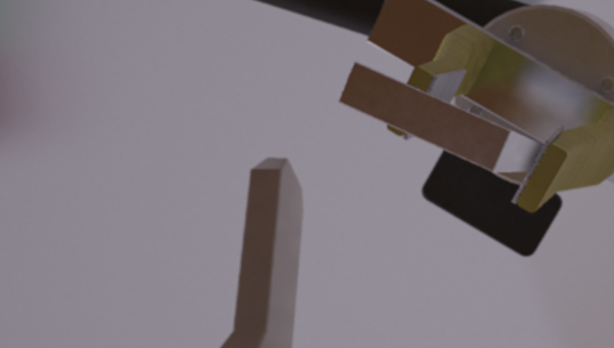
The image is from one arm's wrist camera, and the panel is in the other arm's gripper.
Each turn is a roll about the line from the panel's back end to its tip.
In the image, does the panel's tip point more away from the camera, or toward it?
toward
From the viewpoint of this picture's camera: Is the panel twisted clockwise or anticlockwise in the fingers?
anticlockwise
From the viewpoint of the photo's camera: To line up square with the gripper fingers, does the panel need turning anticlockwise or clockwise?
clockwise
